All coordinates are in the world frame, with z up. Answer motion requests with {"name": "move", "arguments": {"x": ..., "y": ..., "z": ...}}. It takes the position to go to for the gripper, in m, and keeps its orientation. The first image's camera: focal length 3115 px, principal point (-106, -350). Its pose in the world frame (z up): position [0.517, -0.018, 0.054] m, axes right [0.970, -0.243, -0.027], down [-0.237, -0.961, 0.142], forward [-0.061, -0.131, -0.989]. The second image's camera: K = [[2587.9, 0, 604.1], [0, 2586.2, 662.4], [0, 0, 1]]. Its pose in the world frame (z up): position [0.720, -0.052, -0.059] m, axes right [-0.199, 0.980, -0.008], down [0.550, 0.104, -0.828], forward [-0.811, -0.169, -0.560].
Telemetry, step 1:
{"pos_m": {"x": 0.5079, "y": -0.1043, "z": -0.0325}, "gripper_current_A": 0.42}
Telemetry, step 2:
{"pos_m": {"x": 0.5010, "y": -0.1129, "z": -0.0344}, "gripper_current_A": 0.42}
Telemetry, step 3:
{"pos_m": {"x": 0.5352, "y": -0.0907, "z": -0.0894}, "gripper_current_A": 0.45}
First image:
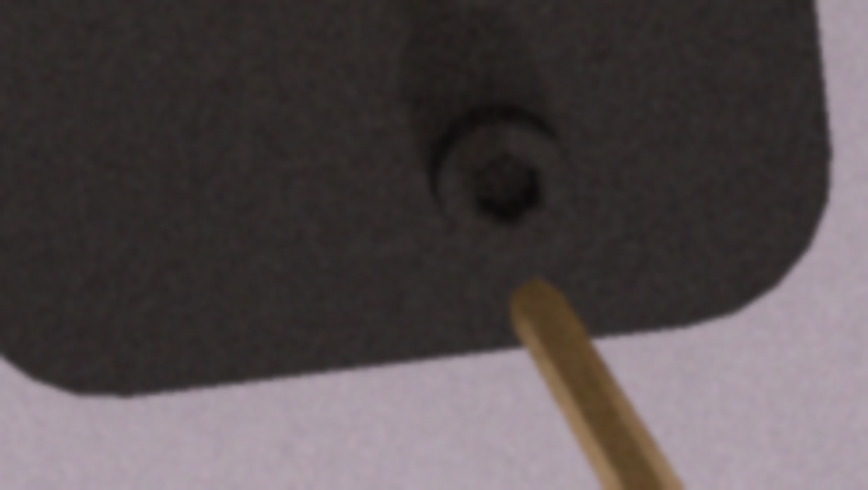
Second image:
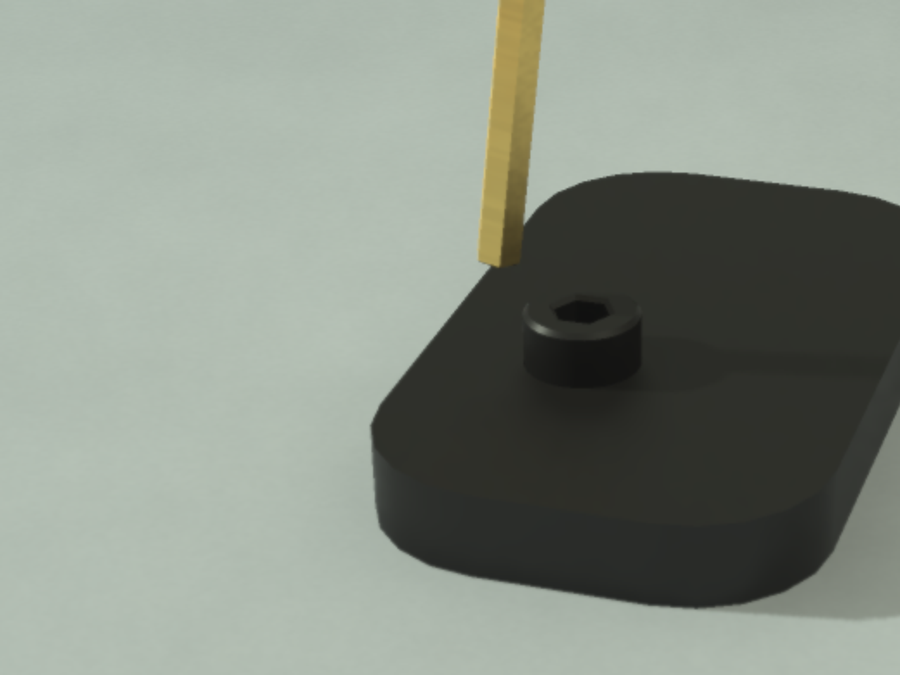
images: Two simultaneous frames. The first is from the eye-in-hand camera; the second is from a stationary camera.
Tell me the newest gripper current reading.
0.45 A

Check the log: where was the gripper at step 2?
{"x": 0.5010, "y": -0.1129, "z": -0.0344}

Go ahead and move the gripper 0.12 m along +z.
{"name": "move", "arguments": {"x": 0.5352, "y": -0.0907, "z": 0.0306}}

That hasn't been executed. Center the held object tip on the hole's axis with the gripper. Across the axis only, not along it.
{"name": "move", "arguments": {"x": 0.5355, "y": -0.0838, "z": -0.0894}}
